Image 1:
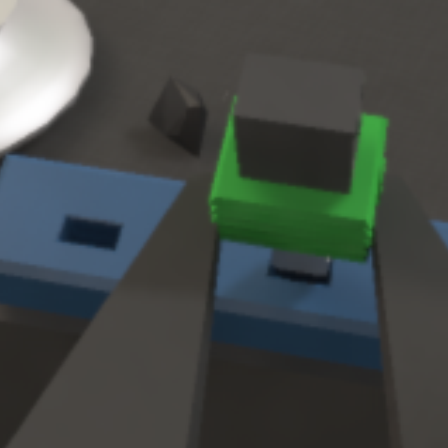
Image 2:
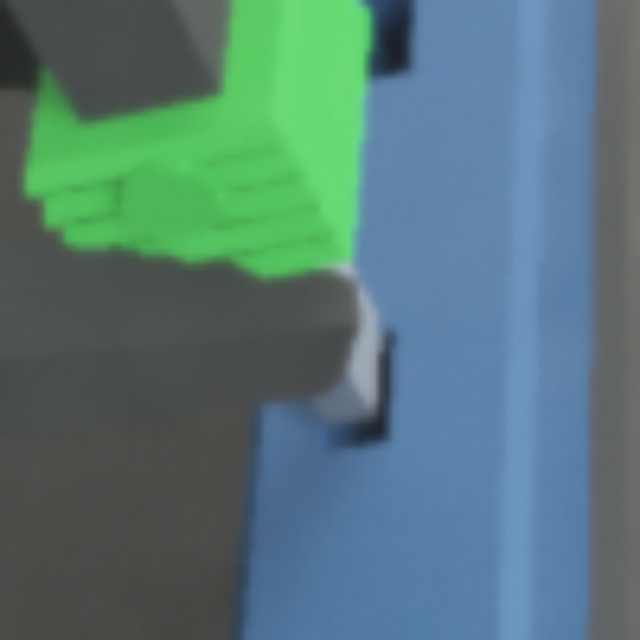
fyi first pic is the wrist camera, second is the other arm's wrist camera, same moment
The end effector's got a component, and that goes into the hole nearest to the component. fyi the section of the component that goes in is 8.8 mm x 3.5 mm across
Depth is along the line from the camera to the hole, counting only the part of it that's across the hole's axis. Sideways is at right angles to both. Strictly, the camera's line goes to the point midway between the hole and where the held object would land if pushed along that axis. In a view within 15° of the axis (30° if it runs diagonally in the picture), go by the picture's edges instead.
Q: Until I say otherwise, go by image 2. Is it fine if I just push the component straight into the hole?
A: Yes. It's lined up and straight, so push it straight in.
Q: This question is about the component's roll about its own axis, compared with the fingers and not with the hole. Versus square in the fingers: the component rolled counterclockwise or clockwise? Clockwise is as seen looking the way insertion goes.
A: clockwise
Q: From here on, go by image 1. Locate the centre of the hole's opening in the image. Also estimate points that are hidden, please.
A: (301, 267)
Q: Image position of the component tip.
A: (301, 263)
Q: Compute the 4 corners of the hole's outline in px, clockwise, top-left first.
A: (274, 249), (333, 259), (328, 285), (268, 275)
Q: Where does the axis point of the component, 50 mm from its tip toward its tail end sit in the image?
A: (299, 102)
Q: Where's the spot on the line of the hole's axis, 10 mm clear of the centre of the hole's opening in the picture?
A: (300, 241)
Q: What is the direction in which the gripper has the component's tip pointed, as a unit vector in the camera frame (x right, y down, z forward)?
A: [0.02, 0.57, 0.82]
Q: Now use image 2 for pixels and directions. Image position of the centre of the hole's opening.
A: (358, 388)
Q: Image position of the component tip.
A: (359, 381)
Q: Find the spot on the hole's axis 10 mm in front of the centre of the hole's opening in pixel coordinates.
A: (312, 301)
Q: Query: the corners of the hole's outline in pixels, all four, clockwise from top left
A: (332, 340), (391, 330), (384, 439), (324, 448)
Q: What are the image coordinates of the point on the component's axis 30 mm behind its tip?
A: (202, 94)
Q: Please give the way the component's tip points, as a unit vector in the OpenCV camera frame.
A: [0.32, 0.50, 0.80]
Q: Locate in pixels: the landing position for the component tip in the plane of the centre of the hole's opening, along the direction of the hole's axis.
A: (362, 388)
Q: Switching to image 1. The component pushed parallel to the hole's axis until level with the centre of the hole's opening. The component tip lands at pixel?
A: (301, 265)
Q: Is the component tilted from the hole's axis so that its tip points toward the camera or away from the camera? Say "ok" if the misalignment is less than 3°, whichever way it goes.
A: ok
